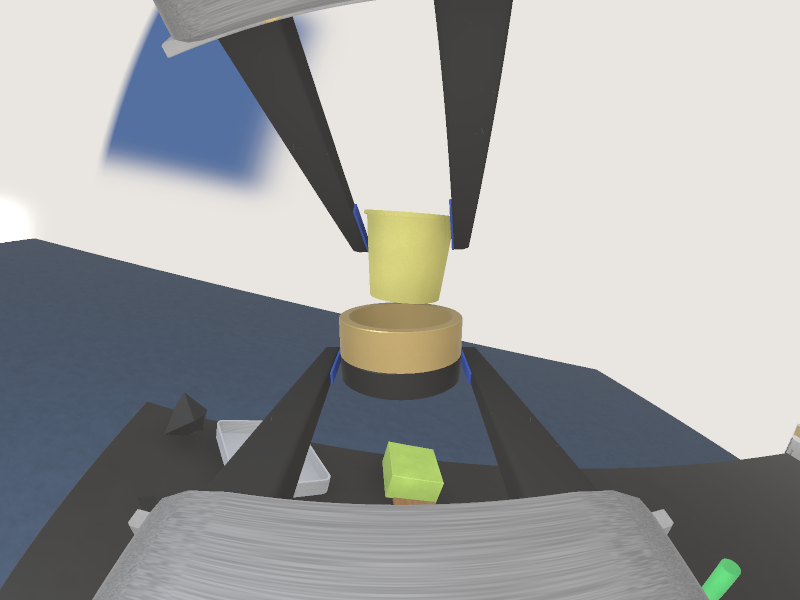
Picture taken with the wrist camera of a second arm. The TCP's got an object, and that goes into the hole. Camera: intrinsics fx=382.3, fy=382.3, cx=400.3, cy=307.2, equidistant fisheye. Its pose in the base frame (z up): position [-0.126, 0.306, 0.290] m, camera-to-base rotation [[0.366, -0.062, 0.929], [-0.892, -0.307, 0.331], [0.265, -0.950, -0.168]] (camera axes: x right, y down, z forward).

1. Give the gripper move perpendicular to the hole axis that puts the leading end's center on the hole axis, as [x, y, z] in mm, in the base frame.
[-16.3, -4.9, -1.3]
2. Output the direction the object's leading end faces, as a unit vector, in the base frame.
[0.13, -0.15, -0.98]
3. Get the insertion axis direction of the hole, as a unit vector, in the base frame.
[0.15, -0.23, -0.96]
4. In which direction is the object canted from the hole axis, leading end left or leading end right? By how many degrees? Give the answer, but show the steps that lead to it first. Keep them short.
Leading end at [404, 295]
30 mm back along its center line: [409, 237]
If it were straight, that would be at [404, 237]
The difference has a component of 4.5 px right
At about 1.99 px/mm, that's 4.5 / 1.99 = 2.3 mm
Its back end leans asin(2.3 / 30) = 4° that way, so its leading end points left
Answer: Left, 4 degrees
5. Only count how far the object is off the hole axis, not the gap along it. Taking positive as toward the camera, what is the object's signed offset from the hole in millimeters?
-16.9 mm
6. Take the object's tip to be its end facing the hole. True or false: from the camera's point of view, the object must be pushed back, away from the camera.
False
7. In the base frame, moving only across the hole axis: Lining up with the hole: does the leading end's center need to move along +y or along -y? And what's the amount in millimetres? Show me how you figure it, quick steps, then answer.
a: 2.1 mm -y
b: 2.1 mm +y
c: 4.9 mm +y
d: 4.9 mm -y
Move right ≈ -1.9 mm, along [0.36, -0.89, 0.26]
Move to the far side ≈ -16.9 mm, along [0.92, 0.39, 0.05]
y: -1.9 × -0.89 + -16.9 × 0.39 = -4.9 mm
Answer: d
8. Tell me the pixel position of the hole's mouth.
[400, 314]
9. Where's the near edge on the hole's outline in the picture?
[400, 329]
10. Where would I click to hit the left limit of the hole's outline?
[349, 314]
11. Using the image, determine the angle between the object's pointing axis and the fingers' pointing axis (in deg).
50 degrees
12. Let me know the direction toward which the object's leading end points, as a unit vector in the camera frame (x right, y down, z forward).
[-0.08, 0.97, 0.23]
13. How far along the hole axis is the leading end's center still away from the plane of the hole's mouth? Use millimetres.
5.9 mm
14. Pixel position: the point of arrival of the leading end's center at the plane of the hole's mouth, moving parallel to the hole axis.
[404, 306]
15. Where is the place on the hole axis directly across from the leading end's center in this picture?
[400, 302]
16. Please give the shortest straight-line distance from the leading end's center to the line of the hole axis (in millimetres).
17.1 mm
